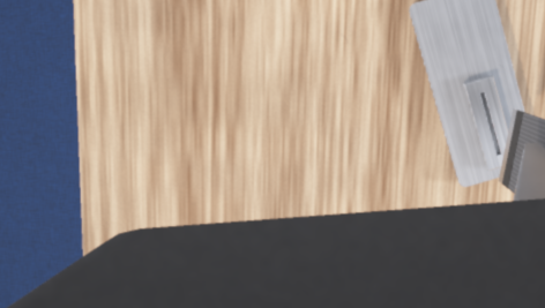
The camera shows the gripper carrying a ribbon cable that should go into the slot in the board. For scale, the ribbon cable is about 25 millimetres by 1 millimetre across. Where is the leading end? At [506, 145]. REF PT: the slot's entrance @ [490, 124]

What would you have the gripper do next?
Swing the ribbon cable's rear end 6° to the left, pivoting on its leading end. Twist it 27° anticlockwise, as seen from its rear end. Move the ribbon cable 0.6 mm to the left and 2.3 mm toward the top of the picture. Then push it straight in.
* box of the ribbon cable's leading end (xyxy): [498, 108, 515, 181]
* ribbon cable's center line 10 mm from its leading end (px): [516, 150]
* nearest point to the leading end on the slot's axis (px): [505, 138]
